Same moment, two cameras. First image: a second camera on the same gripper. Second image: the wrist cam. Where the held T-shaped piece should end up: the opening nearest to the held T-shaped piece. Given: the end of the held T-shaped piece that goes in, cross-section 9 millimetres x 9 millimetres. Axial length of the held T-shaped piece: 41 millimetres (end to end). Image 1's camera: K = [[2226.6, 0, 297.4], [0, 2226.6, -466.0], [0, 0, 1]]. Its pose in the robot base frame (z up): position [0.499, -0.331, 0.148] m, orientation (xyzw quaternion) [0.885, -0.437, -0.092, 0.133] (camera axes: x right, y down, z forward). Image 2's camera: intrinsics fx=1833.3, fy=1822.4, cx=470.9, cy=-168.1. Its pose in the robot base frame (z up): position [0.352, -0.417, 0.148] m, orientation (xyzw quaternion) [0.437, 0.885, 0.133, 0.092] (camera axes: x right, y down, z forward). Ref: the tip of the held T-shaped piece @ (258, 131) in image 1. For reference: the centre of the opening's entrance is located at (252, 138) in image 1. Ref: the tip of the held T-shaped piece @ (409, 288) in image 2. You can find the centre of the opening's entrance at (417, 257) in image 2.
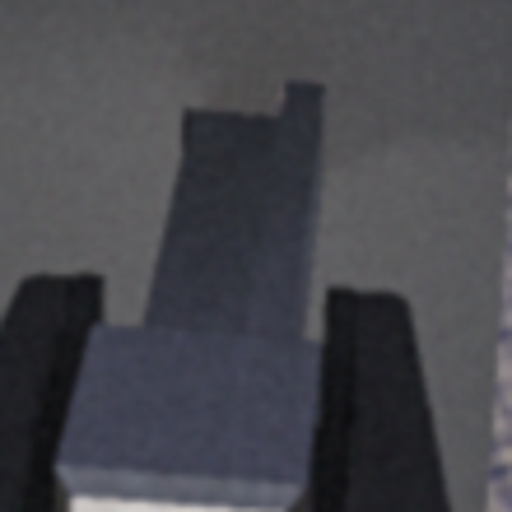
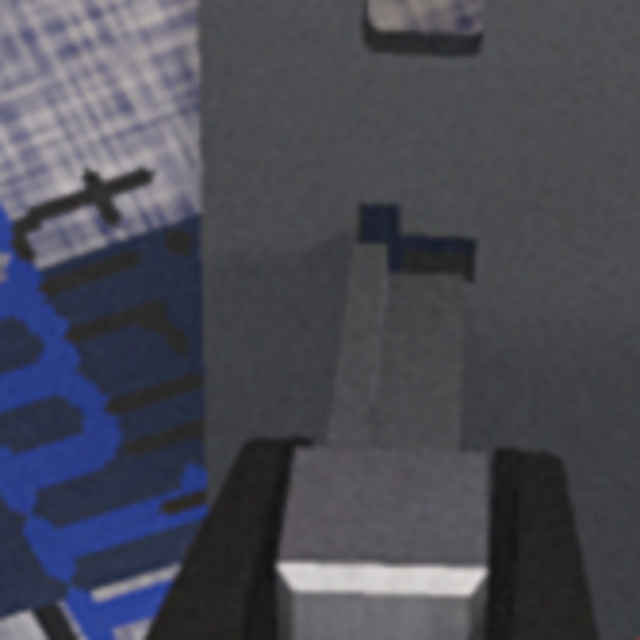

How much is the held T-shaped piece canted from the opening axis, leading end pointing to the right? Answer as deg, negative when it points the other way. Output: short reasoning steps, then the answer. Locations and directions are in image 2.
Leading end at (409, 288)
30 mm back along its center line: (389, 538)
If it were straight, that would be at (373, 536)
The difference has a component of 16.8 px to the right
At about 15.03 px/mm, that's 16.8 / 15.03 = 1.1 mm
Its tail end leans asin(1.1 / 30) = 2° that way, so its leading end points to the left
Final answer: -2
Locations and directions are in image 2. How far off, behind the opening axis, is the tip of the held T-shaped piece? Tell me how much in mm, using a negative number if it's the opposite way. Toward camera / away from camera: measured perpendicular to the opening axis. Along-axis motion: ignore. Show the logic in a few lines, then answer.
Image 2: leading end at (409, 288), opening at (417, 257)
Image 1: leading end at (258, 131), opening at (252, 138)
Let g be the gap along the axis, d the offset away from image 2's camera, and s the offset to the right in image 2
s ≈ -0.3 mm
In image 2 it looks 2.5 mm out along the axis: 0.53 g + 0.85 d = 2.5
In image 1 it looks -0.5 mm out along the axis: 0.56 g - 0.83 d - 0.02 s = -0.5
Solving: g = 1.8 mm, d = 1.8 mm
Final answer: 1.8
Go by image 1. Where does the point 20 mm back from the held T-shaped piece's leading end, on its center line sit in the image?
(224, 321)
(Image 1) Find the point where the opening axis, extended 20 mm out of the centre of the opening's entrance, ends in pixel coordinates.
(230, 327)
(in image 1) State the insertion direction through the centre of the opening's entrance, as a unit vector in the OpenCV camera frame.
[0.05, -0.32, 0.95]
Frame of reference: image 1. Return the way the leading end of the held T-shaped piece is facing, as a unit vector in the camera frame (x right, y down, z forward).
[0.08, -0.31, 0.95]
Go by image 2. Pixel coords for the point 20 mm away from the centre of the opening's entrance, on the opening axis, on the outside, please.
(396, 405)
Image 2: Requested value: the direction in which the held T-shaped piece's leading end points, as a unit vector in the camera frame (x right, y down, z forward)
[0.01, -0.32, 0.95]
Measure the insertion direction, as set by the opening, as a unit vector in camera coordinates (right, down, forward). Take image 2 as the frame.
[0.05, -0.32, 0.95]
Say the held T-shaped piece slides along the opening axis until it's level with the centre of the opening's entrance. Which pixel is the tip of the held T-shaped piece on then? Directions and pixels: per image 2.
(410, 275)
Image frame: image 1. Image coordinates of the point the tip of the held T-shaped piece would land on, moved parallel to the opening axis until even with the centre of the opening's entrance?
(260, 116)
